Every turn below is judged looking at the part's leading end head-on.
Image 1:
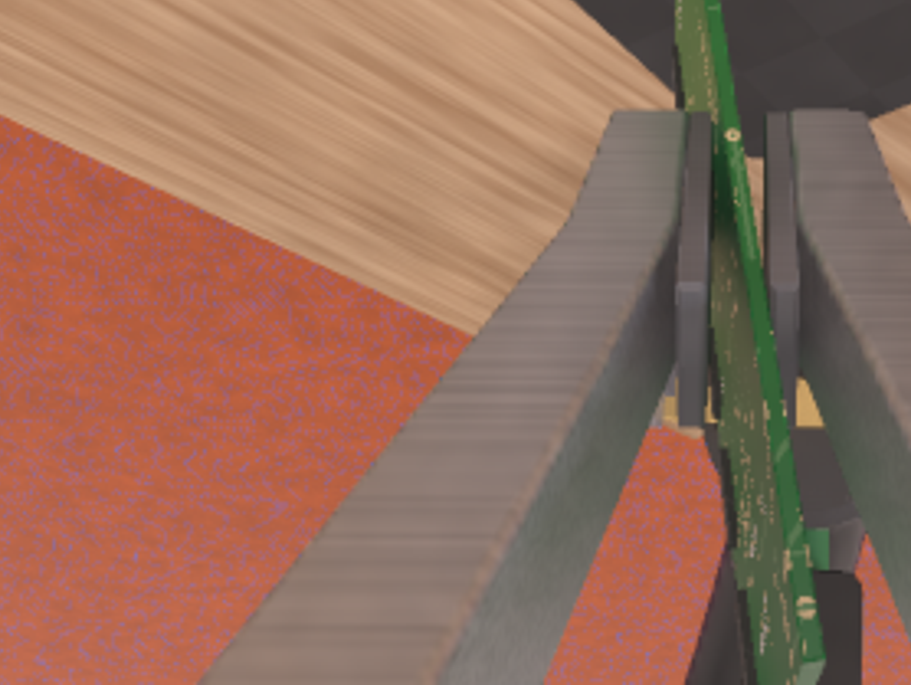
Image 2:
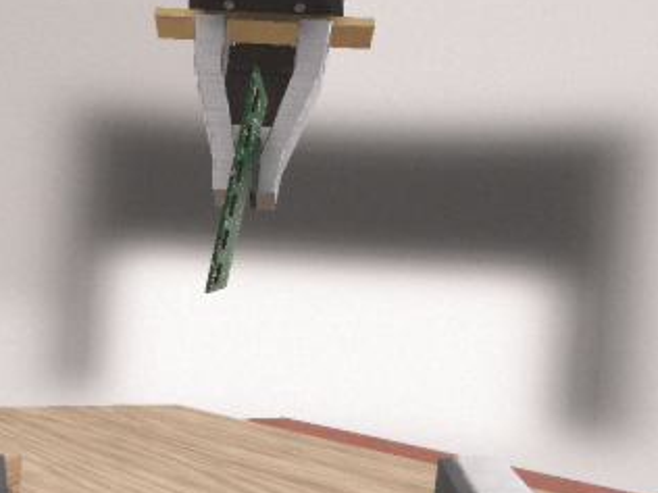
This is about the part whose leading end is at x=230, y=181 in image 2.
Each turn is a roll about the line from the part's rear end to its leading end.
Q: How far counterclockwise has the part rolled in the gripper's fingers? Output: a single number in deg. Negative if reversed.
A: -8
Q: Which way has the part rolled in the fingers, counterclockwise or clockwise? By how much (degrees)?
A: 8° clockwise
